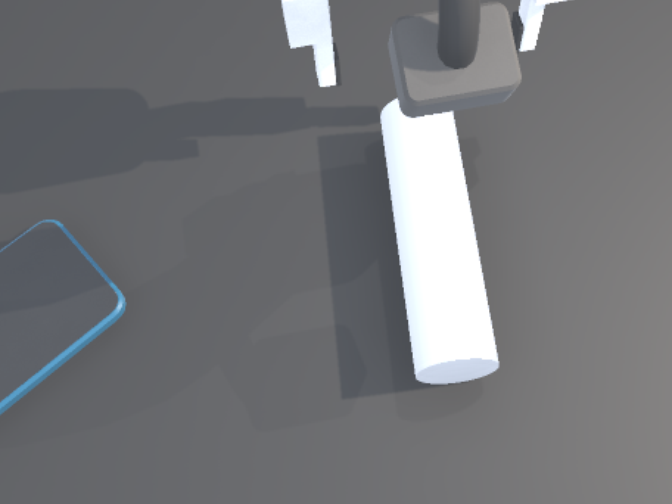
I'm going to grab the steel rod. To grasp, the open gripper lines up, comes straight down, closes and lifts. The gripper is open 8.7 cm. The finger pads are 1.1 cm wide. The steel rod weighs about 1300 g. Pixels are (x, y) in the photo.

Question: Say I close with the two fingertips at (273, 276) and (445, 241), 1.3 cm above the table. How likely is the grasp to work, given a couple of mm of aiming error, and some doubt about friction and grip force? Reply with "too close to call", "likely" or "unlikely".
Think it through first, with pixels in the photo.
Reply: Way in: a finger hits the steel rod at (446, 210).
Answer: unlikely
